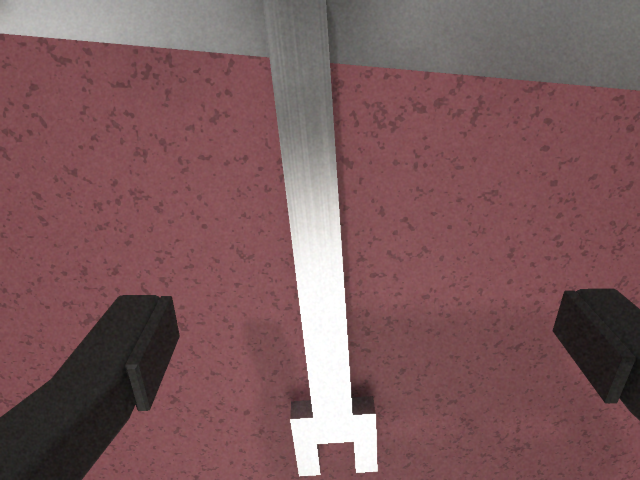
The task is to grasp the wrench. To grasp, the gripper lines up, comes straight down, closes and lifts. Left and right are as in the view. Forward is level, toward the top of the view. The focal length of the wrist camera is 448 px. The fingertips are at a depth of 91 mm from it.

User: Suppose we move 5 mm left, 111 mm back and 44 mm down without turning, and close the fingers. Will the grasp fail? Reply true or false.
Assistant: false

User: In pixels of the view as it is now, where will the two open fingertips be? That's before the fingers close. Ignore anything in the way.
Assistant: [234, 469] and [424, 466]
